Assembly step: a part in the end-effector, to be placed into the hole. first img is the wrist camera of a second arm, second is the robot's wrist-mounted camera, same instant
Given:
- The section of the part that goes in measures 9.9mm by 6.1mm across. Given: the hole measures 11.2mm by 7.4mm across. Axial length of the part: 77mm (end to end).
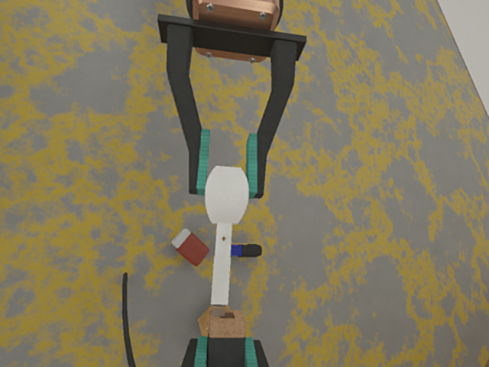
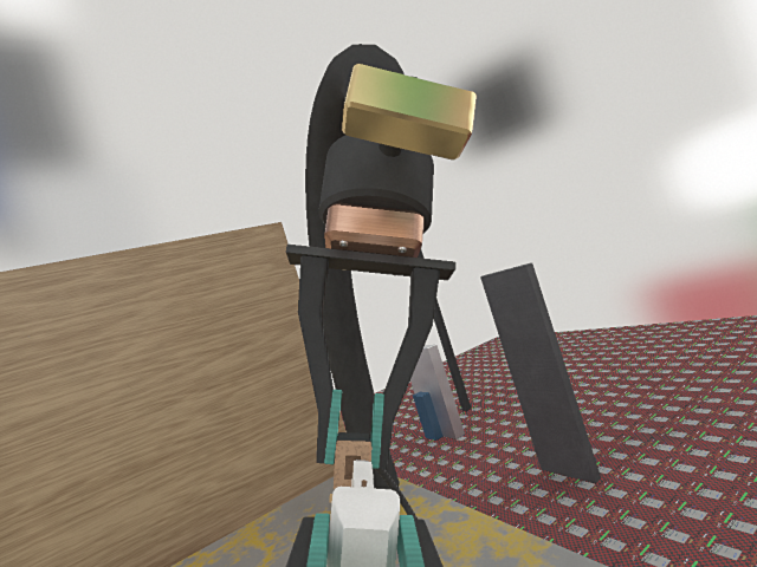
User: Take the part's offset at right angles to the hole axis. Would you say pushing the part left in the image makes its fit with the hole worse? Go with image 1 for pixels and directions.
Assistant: Yes

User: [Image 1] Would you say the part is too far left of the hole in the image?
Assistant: Yes

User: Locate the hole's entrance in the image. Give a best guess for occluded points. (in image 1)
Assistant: (226, 315)

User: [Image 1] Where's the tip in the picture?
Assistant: (218, 314)

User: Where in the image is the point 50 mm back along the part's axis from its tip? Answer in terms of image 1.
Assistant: (224, 216)

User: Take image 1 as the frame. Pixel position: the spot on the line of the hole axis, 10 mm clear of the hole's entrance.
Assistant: (227, 294)

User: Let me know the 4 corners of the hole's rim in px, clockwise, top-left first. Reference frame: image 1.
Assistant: (219, 312), (232, 312), (235, 318), (220, 318)

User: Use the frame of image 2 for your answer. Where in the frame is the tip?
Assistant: (361, 470)

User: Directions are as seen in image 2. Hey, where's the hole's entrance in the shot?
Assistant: (352, 467)

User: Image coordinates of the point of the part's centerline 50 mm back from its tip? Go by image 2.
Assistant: (362, 515)

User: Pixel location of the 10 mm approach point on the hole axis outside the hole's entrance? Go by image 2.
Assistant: (352, 474)

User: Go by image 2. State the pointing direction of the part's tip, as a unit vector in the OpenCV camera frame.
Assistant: [-0.05, 0.11, 0.99]

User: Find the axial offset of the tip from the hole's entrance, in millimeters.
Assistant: 0 mm

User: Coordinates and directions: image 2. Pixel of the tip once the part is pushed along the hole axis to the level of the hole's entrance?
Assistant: (361, 470)

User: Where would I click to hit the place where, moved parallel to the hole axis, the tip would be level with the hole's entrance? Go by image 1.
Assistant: (218, 314)

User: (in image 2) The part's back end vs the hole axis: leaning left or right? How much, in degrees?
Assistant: left, 1 degree
